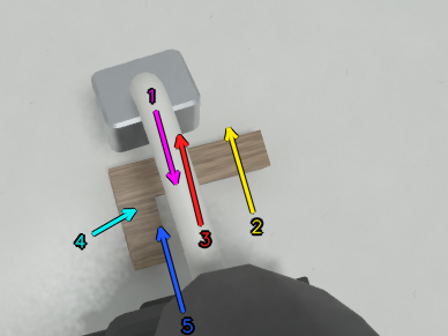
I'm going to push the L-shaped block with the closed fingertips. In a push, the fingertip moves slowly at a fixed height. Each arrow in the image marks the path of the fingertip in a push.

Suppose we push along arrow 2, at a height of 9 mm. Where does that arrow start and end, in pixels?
From (252, 211) to (228, 129)

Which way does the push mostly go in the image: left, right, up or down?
up

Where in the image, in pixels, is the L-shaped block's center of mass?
(174, 187)

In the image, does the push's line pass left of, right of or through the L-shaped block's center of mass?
Right of it

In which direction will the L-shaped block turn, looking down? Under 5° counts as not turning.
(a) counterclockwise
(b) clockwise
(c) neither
a
